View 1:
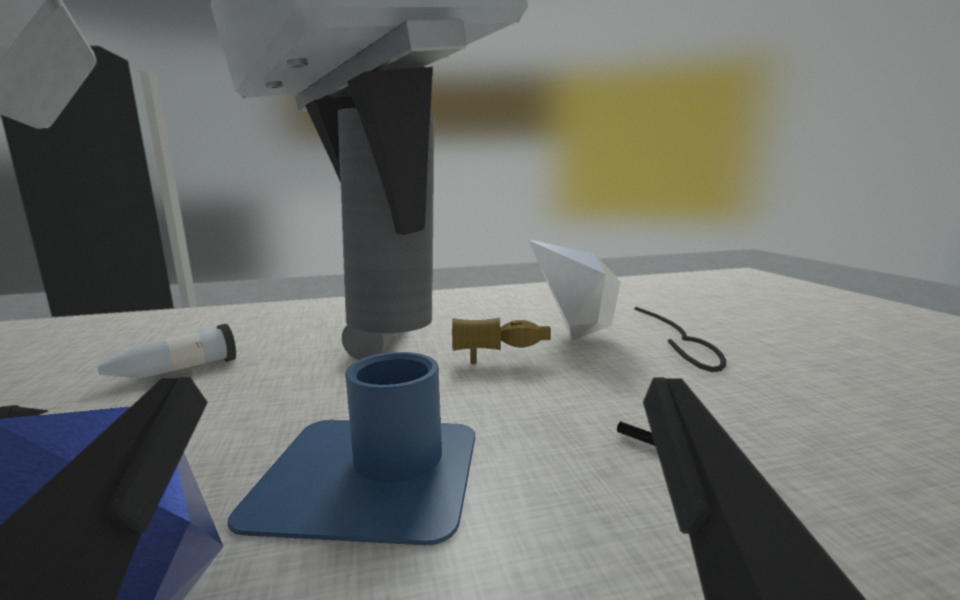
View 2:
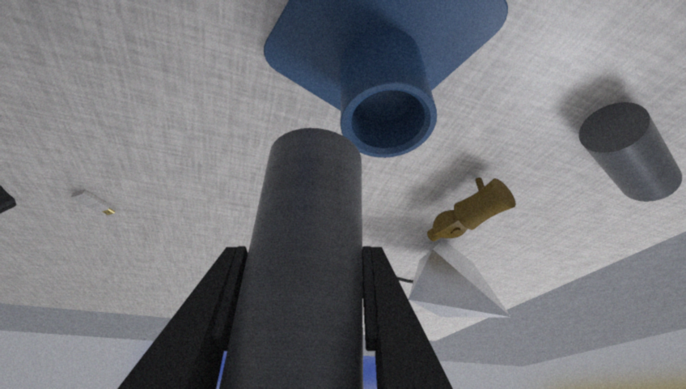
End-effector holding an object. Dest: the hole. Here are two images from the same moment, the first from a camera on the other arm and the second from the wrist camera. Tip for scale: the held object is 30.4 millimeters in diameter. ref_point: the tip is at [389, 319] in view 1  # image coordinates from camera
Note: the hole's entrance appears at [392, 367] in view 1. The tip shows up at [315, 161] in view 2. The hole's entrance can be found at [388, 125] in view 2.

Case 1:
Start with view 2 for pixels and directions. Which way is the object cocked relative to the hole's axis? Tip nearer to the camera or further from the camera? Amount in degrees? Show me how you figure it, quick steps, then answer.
If it were straight, the object would be seen about 47° from end-on
It's seen about 50° from end-on
Its tail end leans 50 - 47 = 3° further from the camera, so its tip points nearer to the camera
=> Nearer, 3°

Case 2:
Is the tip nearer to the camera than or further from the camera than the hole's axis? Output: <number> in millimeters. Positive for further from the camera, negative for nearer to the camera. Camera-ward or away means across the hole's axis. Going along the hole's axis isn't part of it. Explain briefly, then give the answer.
View 2: tip at [315, 161], hole at [388, 125]
View 1: tip at [389, 319], hole at [392, 367]
Let g be the gap along the axis, d the offset away from view 2's camera, and s the offset to the right in view 2
s ≈ -27.1 mm
In view 2 it looks 8.1 mm out along the axis: 0.66 g + 0.75 d + 0.11 s = 8.1
In view 1 it looks 0.1 mm across the axis (right is positive): 0.91 d - 0.41 s = 0.1
Solving: g = 30.5 mm, d = -12.1 mm
=> -12.1

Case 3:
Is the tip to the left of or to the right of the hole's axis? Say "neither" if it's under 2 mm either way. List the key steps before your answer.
Tip at [315, 161], hole at [388, 125]
Gap along the axis ≈ 30.6 mm
Pushed straight in, it lands at [319, 104]
Its miss has a component of 67.4 px to the left
Scale that way ≈ 2.48 px/mm
Offset = 67.4 / 2.48 = 27.2 mm
=> Left

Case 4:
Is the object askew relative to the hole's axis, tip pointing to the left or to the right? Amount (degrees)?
Right, 2°
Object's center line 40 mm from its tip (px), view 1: [388, 206]
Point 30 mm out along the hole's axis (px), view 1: [388, 301]
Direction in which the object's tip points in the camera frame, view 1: [-0.04, 0.97, 0.25]
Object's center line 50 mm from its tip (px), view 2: [300, 319]
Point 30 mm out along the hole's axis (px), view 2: [395, 180]
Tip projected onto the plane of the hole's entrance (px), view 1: [394, 397]

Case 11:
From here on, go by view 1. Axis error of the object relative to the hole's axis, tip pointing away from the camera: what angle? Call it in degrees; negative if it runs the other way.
1
